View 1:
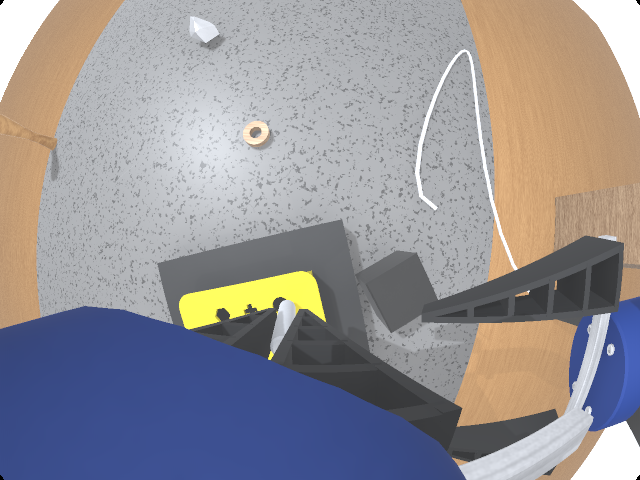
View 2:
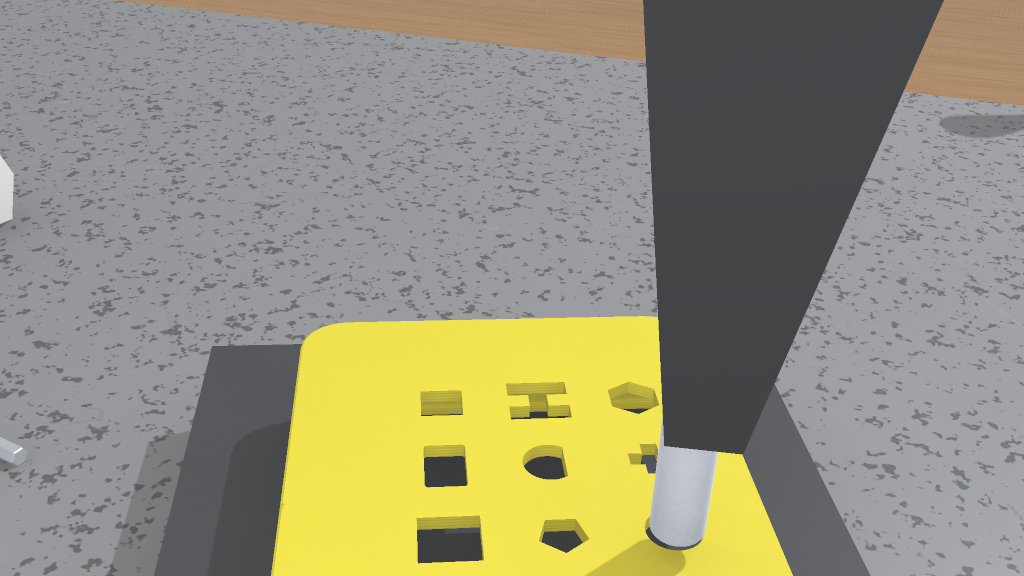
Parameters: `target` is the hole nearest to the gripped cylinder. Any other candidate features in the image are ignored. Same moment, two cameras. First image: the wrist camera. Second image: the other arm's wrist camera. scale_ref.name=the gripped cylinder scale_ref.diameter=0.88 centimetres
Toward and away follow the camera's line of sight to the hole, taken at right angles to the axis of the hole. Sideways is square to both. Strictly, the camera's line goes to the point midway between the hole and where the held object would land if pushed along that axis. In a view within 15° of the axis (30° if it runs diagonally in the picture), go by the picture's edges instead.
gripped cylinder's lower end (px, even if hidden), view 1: (287,307)
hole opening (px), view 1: (280,305)
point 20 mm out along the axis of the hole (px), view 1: (275,315)
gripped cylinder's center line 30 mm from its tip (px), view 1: (285,325)
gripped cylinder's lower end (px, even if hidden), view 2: (676,529)
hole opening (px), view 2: (674,529)
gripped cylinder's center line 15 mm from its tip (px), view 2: (686,459)
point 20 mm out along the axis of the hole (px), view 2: (687,431)
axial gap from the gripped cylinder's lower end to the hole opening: 4 mm
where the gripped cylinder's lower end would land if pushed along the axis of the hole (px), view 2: (674,547)
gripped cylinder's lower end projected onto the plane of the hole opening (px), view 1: (288,305)
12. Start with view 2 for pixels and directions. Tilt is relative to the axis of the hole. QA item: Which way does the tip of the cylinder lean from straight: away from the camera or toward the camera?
The tip leans 4° away from the camera.
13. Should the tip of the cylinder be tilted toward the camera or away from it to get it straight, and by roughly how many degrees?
Toward the camera, 4°
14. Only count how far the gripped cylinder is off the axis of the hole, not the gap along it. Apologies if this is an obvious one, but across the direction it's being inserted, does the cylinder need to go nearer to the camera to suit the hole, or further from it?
further
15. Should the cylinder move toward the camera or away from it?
away
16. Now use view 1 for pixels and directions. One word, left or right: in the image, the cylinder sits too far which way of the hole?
right
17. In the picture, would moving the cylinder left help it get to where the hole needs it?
Yes
